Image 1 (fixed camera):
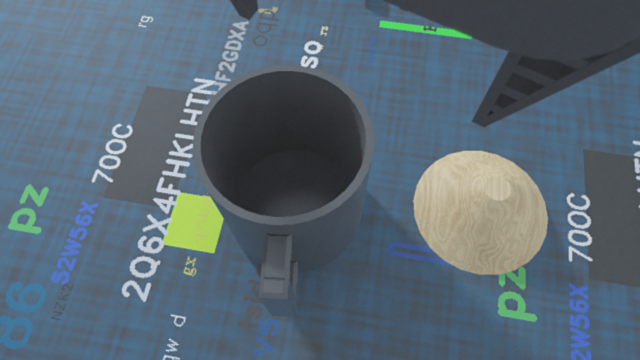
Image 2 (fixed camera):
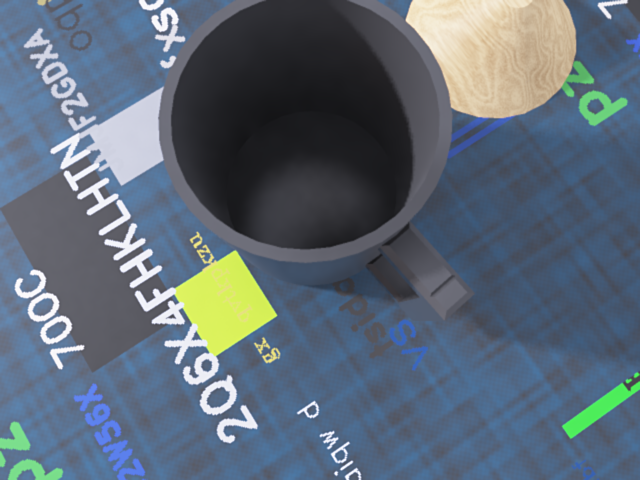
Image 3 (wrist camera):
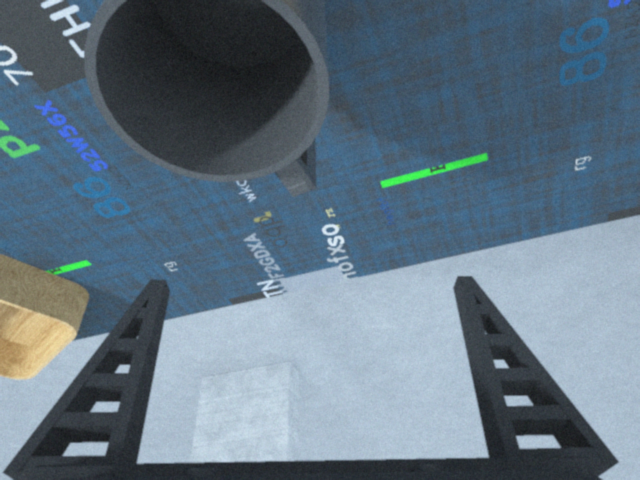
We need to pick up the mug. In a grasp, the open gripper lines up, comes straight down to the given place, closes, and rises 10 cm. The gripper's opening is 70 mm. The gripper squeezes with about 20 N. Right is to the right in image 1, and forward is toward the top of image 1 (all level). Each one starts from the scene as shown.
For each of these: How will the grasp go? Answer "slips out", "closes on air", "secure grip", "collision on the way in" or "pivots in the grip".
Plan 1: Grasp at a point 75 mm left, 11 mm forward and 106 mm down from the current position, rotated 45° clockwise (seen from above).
closes on air
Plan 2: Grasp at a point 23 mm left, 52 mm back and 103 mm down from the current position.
slips out
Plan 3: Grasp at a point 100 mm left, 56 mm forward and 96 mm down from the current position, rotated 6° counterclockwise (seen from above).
collision on the way in
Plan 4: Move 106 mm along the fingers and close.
secure grip
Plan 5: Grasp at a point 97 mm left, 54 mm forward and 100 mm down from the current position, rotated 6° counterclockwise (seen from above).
collision on the way in
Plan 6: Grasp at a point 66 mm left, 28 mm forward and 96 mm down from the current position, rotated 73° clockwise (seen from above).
slips out
